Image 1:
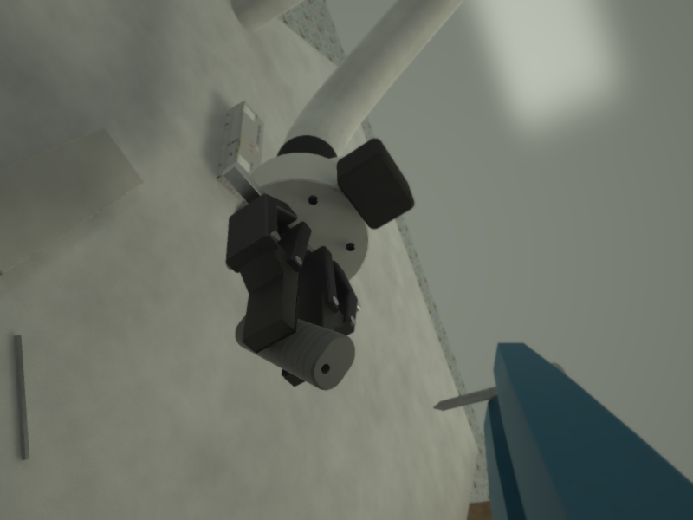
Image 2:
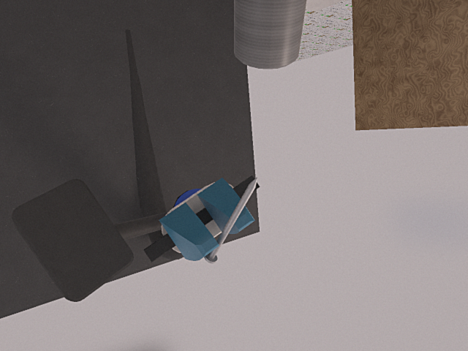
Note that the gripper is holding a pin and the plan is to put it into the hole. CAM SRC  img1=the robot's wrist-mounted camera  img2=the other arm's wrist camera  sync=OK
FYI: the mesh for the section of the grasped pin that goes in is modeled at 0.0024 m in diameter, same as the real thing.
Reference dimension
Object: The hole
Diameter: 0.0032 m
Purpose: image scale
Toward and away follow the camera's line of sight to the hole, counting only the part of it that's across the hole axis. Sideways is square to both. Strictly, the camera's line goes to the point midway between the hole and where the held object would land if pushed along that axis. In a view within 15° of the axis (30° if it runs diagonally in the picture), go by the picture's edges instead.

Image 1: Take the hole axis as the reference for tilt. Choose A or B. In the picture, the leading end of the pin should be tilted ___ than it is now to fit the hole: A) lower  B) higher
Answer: B

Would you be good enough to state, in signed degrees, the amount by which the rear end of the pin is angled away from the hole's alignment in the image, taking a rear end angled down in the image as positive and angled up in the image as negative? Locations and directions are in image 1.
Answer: -21°

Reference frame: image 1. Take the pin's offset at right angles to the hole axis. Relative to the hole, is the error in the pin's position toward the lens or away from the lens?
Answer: Away from the lens

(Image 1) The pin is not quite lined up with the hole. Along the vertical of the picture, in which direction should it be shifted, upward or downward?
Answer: Downward

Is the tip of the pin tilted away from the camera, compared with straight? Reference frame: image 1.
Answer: Yes

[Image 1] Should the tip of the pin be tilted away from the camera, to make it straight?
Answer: No

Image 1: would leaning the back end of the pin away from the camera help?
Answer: yes
